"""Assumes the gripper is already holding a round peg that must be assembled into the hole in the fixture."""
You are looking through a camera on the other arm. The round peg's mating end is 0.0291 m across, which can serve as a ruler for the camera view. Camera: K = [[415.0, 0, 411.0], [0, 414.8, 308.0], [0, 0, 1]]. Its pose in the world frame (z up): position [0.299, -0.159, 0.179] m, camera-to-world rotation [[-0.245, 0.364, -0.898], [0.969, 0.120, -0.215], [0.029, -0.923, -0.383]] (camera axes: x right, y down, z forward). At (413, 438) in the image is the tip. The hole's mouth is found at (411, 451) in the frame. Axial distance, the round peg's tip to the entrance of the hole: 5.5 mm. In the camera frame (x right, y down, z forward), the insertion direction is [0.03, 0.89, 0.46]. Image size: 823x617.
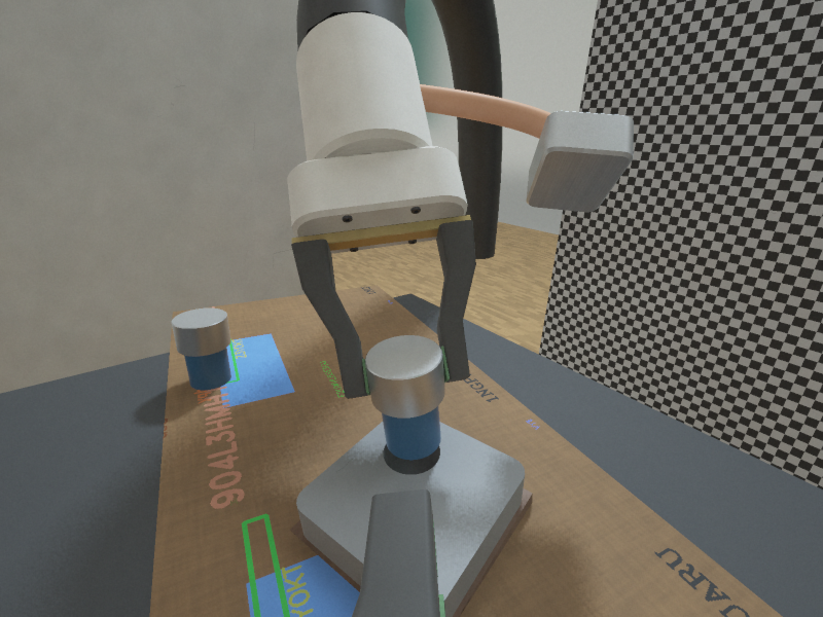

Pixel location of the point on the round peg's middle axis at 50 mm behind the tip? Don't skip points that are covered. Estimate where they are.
(404, 359)

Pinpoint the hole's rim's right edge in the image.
(440, 450)

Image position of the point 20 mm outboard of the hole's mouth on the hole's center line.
(410, 422)

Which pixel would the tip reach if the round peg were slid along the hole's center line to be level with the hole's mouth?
(413, 445)

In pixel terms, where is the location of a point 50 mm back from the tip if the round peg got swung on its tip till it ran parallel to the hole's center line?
(410, 359)

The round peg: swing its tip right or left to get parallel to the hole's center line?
left

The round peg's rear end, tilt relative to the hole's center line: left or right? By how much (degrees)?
left, 3°

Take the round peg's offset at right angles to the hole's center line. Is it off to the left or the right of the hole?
right

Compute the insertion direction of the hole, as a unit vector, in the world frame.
[-0.09, 0.04, -0.99]

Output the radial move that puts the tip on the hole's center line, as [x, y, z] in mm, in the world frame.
[4.0, -0.1, -0.4]

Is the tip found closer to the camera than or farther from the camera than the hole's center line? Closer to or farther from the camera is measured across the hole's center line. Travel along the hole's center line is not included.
farther

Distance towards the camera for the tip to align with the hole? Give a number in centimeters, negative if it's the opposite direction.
0.4
